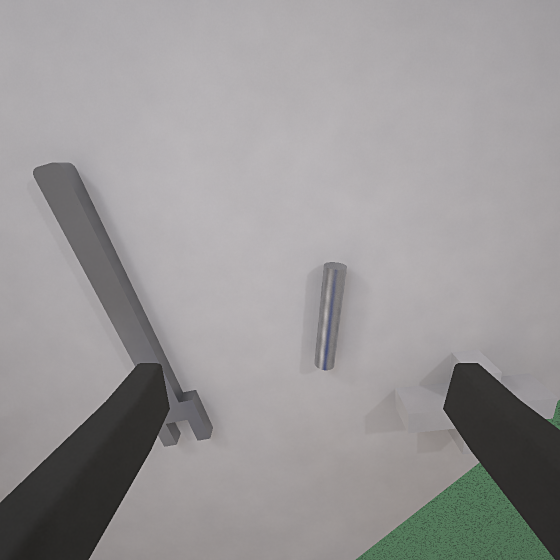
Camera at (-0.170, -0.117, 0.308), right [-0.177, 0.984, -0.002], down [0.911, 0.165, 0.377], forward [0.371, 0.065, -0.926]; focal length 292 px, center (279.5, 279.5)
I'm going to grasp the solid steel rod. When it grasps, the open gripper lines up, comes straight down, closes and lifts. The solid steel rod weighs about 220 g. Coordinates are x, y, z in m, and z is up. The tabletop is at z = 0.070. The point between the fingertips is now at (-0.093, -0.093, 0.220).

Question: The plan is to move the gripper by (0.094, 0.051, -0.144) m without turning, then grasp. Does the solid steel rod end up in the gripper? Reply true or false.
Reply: true

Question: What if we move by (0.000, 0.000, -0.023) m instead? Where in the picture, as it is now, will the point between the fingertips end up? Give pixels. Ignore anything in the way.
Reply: (302, 351)

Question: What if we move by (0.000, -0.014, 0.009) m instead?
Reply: (271, 401)

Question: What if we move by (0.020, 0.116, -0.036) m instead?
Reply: (500, 399)

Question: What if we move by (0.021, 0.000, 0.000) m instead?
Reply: (296, 427)
